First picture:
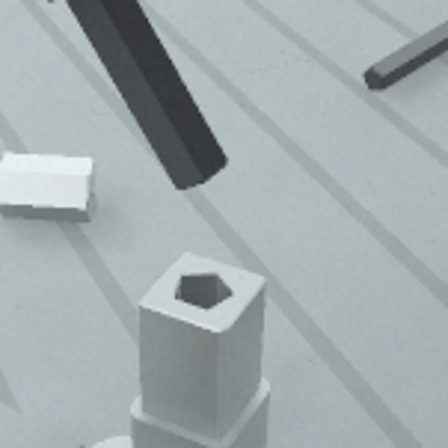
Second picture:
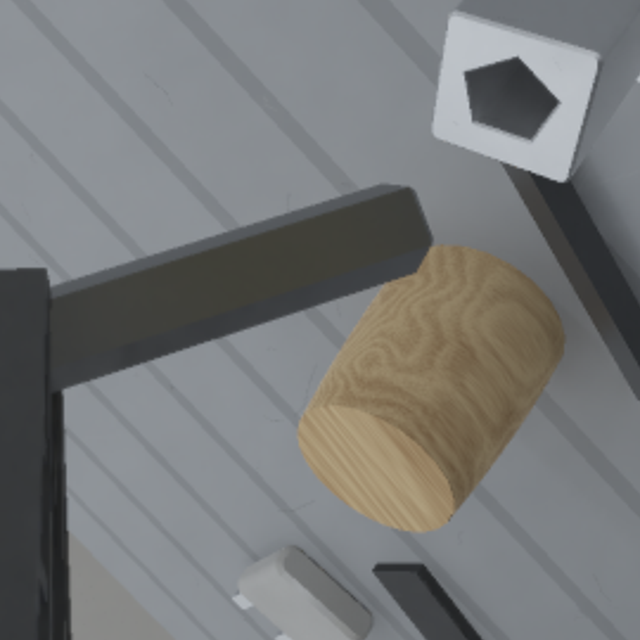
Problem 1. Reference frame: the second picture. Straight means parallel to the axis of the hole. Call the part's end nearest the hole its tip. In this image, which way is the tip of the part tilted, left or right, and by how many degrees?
Right, 31 degrees
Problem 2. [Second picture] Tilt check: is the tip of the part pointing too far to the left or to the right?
right
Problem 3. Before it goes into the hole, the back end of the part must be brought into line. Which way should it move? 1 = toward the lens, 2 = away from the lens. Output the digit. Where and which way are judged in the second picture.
1
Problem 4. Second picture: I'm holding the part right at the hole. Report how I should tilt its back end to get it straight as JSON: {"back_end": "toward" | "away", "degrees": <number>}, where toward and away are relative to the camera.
{"back_end": "toward", "degrees": 14}
